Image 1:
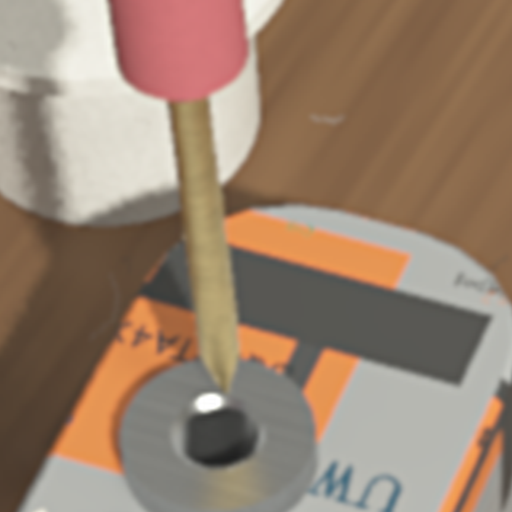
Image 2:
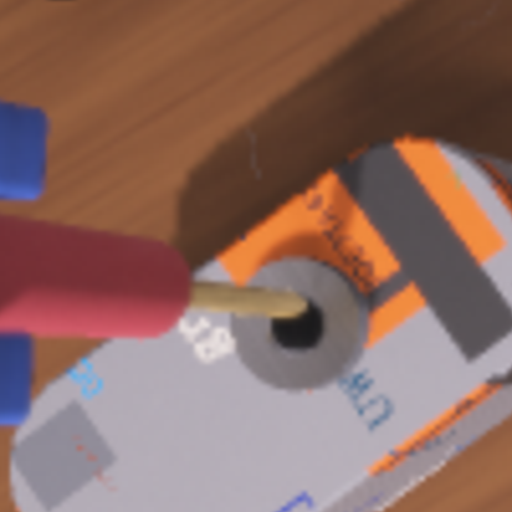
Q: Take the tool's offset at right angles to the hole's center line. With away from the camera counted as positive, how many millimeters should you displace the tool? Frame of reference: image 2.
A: 1.9 mm

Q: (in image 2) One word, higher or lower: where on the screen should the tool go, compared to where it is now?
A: lower

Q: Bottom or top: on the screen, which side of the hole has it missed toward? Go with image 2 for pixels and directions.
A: top

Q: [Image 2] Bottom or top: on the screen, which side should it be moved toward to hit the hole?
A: bottom

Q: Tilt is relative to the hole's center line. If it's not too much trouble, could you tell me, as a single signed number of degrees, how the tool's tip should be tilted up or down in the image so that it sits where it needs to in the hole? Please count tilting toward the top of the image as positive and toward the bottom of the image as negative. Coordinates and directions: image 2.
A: +2.0°

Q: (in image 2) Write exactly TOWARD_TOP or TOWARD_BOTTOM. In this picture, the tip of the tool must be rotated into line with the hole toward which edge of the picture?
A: TOWARD_TOP
